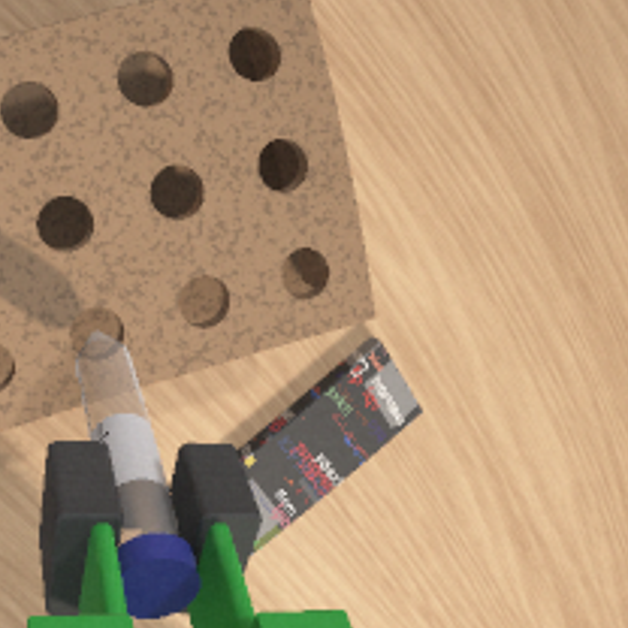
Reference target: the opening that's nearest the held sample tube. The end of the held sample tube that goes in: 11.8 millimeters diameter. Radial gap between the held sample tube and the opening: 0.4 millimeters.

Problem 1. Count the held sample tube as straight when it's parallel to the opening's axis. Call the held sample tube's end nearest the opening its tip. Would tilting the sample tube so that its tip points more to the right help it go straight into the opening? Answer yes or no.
no

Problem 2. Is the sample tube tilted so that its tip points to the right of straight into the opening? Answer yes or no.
yes

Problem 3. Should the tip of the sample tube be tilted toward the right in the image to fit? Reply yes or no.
no

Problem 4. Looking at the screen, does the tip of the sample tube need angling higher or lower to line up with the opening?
Lower

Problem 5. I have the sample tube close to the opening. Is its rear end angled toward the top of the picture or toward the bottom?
Bottom
